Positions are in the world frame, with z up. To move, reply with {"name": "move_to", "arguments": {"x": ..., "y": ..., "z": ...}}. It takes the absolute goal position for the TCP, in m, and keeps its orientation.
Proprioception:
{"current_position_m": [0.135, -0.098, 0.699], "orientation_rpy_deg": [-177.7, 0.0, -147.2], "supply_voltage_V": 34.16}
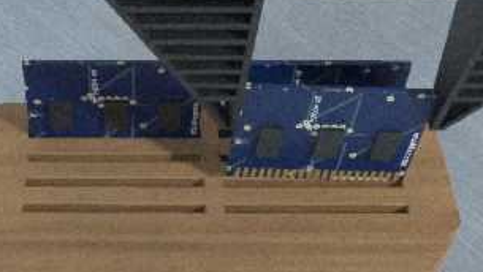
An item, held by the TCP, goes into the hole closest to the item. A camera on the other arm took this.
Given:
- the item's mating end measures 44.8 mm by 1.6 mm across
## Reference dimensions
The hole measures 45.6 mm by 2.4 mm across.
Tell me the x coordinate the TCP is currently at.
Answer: 0.135 m
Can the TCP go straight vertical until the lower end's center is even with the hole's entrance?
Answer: {"name": "move_to", "arguments": {"x": 0.135, "y": -0.098, "z": 0.696}}
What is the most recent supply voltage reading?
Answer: 34.16 V
